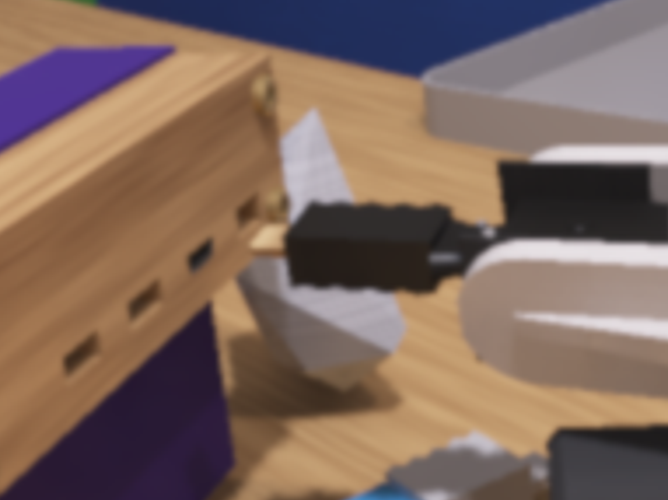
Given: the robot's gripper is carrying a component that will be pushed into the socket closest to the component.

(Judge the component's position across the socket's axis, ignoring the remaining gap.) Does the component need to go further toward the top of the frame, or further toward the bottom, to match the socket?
Further toward the bottom

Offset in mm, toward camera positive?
-3 mm
